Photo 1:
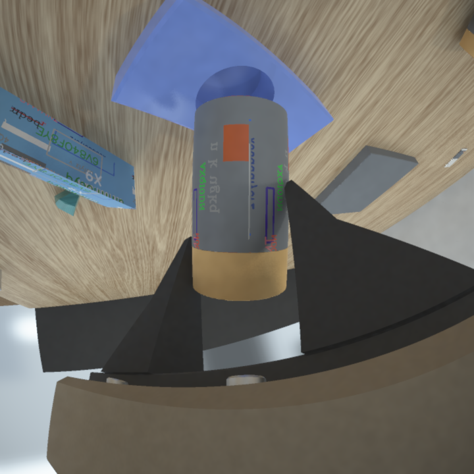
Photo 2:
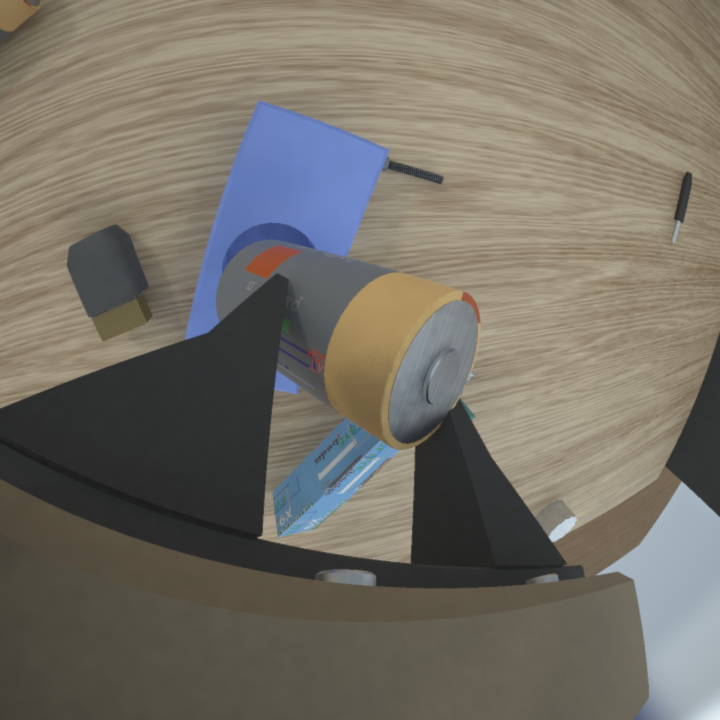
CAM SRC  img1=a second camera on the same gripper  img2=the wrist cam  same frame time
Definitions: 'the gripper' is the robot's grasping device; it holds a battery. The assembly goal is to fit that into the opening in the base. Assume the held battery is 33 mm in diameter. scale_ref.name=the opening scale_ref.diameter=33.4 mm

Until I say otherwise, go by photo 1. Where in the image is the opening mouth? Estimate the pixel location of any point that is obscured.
[236, 100]
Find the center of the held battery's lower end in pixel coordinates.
[241, 115]
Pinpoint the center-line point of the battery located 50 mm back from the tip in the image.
[239, 255]
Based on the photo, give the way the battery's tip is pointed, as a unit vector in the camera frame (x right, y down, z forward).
[0.01, -1.00, -0.09]
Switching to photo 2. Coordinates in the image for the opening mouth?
[271, 272]
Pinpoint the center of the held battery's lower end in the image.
[265, 294]
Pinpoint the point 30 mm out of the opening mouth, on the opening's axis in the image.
[275, 297]
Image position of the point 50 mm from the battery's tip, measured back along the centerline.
[395, 354]
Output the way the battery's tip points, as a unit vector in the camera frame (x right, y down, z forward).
[-0.71, -0.37, 0.60]
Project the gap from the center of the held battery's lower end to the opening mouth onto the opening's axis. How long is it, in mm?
14.6 mm
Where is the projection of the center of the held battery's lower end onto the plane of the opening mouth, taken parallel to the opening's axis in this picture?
[264, 282]
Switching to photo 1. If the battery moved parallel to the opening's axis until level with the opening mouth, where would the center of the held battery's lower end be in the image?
[231, 94]
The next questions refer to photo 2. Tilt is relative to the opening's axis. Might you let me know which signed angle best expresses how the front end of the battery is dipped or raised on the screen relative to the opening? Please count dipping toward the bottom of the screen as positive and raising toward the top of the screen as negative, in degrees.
-3°
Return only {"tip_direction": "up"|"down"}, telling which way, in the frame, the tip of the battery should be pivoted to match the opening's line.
{"tip_direction": "down"}
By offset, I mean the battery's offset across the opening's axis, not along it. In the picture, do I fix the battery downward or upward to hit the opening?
Fix it upward in the picture.
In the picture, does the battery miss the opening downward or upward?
It misses downward in the picture.
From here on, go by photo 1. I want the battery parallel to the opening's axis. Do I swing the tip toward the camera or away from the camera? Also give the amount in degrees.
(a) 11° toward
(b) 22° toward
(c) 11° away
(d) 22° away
d
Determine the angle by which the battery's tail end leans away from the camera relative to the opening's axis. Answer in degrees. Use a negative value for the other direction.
22
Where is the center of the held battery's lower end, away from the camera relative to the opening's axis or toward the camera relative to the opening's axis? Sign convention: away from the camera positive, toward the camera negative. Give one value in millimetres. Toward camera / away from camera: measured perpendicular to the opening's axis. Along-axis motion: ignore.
-4.1
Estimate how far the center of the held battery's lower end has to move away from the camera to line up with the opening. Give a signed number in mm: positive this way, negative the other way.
4.1
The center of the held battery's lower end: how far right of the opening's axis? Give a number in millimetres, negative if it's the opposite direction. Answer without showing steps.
-0.7
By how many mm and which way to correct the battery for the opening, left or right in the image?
0.7 mm right
